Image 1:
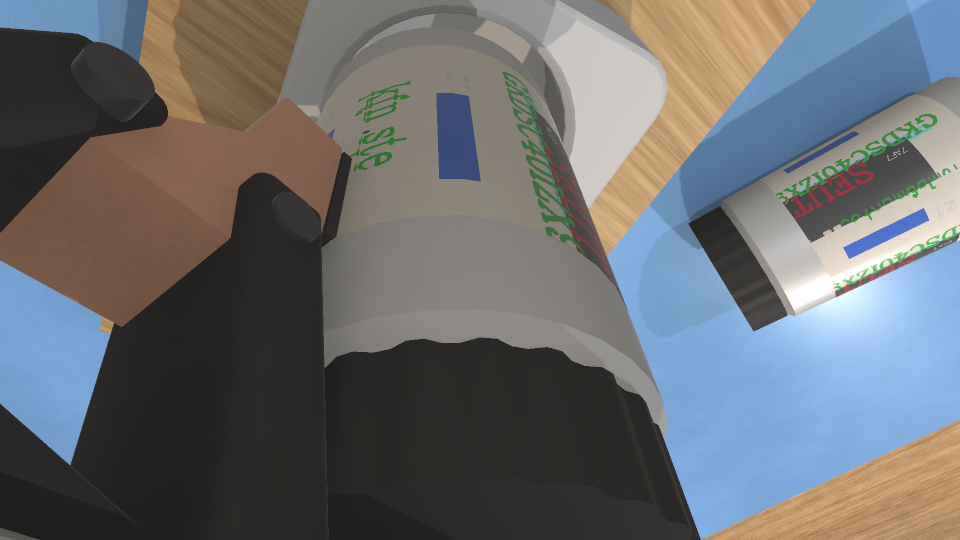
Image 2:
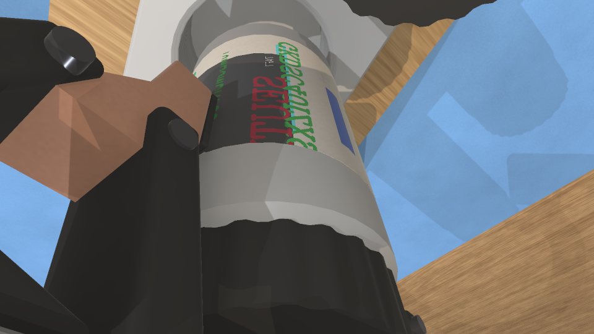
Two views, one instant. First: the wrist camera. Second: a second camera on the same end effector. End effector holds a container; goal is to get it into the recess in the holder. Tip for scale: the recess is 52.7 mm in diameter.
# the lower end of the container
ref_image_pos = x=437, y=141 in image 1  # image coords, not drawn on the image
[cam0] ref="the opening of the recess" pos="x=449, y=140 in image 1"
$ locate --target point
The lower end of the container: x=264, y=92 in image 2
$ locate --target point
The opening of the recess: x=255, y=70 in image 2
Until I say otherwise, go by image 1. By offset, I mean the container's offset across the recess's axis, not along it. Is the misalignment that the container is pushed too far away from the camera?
No
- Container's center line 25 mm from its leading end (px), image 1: x=439, y=209
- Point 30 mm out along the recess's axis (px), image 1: x=454, y=217
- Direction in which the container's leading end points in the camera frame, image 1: [-0.07, -0.64, 0.76]
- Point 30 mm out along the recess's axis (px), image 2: x=254, y=116
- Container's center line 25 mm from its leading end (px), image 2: x=264, y=135
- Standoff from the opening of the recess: 0.0084 m
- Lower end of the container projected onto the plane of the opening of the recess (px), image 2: x=264, y=81
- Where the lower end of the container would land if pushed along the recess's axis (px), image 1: x=436, y=123
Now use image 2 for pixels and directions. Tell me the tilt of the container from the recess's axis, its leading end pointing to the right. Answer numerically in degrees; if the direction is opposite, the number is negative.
0
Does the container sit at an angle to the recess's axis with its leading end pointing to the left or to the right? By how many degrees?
0 degrees
